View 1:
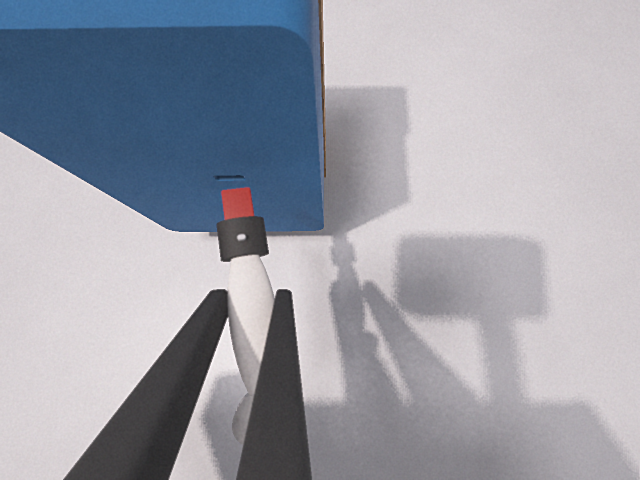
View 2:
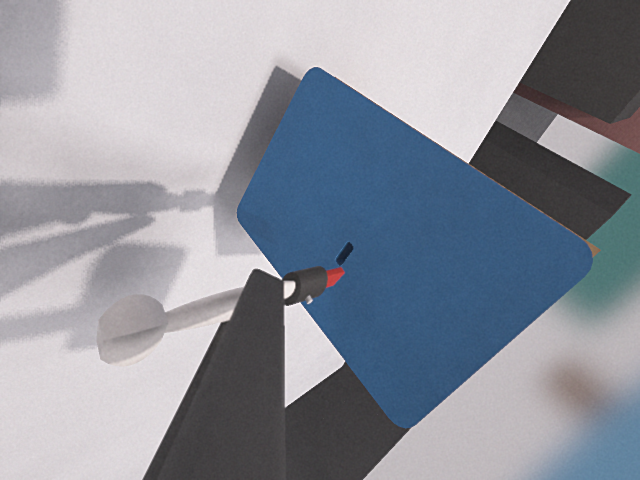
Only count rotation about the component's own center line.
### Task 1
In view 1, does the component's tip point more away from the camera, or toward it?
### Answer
Away
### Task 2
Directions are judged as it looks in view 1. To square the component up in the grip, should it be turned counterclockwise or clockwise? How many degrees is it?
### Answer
Counterclockwise, 9°
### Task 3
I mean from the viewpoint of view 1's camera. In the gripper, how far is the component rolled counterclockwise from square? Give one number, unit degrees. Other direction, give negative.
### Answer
-9
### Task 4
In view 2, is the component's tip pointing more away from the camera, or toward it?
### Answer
Away
